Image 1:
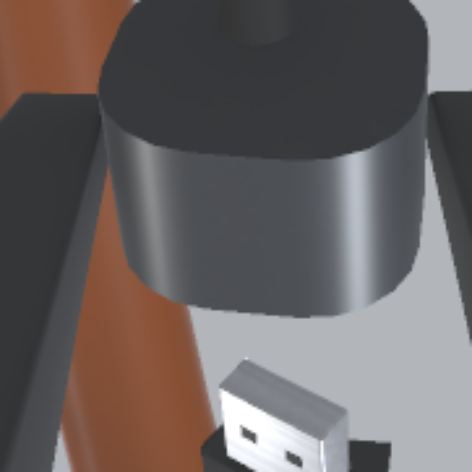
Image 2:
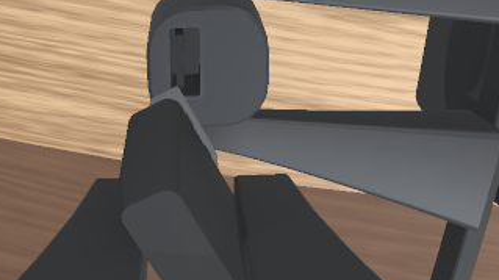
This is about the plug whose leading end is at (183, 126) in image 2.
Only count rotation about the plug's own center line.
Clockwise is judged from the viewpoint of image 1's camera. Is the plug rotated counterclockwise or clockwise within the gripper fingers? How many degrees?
27 deg clockwise
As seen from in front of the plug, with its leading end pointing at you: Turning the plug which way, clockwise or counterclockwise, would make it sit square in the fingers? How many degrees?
27 deg counterclockwise
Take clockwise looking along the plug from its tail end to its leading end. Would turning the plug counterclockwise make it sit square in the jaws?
no
